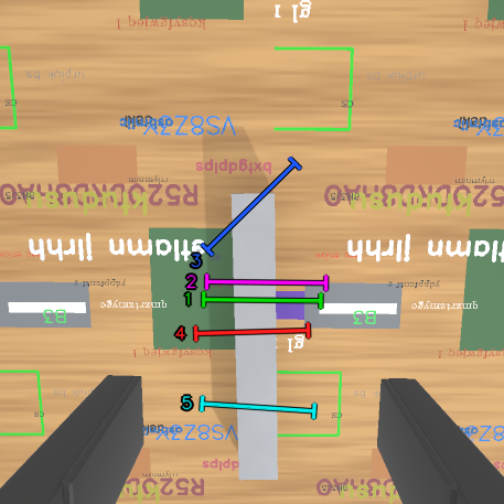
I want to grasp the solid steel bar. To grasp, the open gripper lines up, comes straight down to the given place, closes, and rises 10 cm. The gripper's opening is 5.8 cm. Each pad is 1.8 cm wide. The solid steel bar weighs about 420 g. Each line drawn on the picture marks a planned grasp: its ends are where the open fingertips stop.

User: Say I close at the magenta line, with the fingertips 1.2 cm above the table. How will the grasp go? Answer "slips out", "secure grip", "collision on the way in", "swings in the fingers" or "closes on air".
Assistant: secure grip
